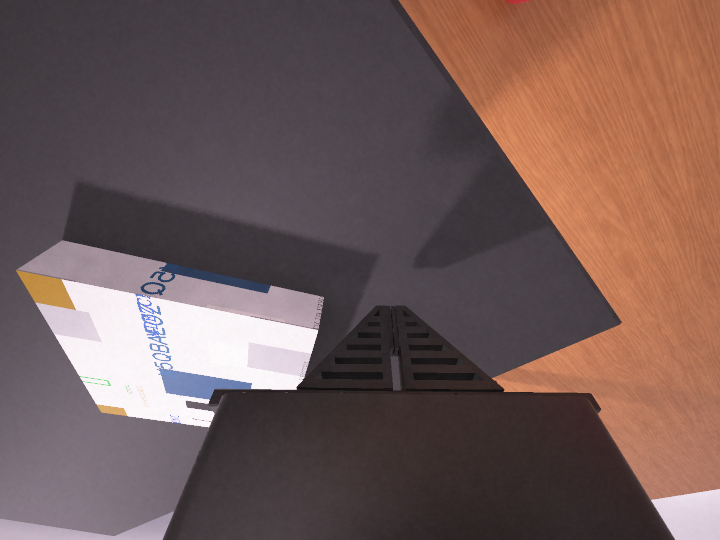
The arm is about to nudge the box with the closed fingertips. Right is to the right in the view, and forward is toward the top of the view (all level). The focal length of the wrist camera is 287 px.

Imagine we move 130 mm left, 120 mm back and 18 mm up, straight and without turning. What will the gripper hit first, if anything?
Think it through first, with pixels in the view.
Path of the gripper's tip: (390, 309) to (188, 448)
Height above the table: 13 mm to 31 mm
After 39 mm, a finger hits the box at (311, 353).
Answer: The box
